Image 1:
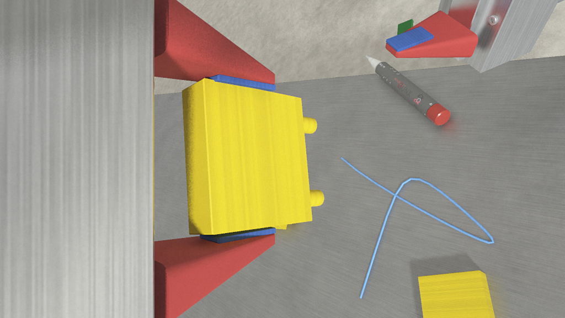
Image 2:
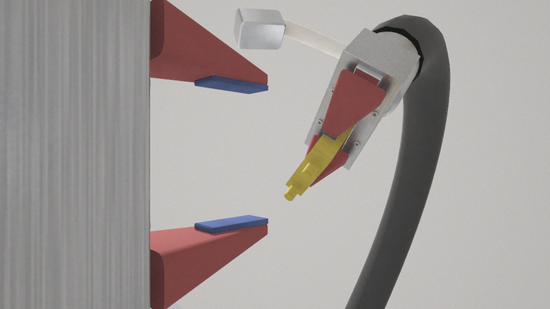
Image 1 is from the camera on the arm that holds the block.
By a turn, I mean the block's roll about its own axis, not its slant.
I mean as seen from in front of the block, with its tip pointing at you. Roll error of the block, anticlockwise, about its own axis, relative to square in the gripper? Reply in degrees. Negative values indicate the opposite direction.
-8
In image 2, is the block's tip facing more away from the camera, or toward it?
Toward
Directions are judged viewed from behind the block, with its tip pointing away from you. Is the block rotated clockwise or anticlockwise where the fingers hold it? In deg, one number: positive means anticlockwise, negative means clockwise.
8
